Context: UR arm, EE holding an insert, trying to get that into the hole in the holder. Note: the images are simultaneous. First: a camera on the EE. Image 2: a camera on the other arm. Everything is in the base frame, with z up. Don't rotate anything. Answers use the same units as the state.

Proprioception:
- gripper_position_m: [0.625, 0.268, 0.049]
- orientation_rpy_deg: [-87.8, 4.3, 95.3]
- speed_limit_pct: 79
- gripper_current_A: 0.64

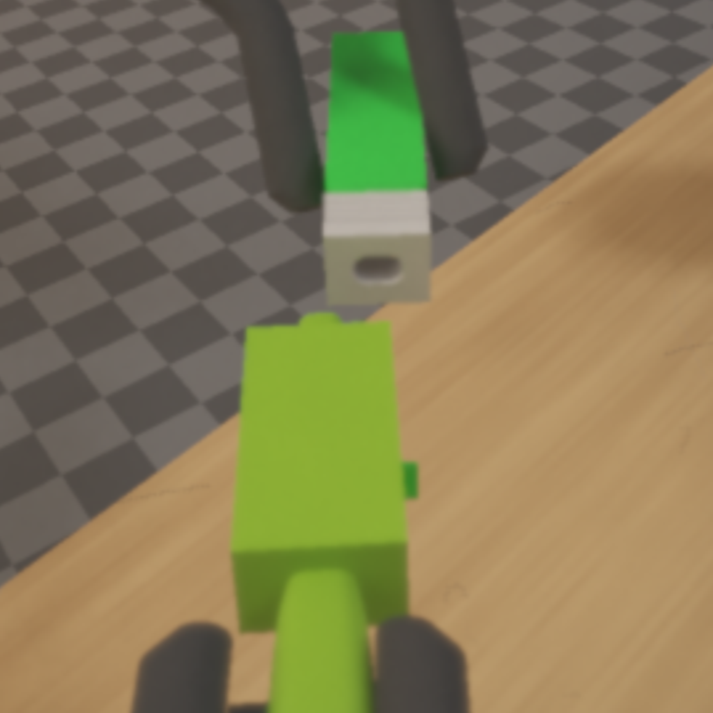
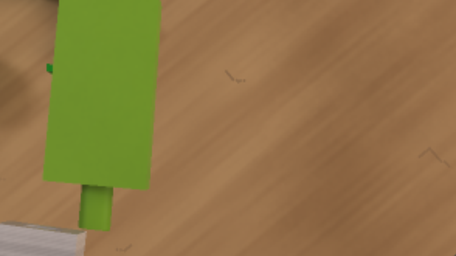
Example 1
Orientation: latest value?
[-87.8, 4.3, 95.3]
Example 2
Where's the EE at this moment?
[0.625, 0.268, 0.049]
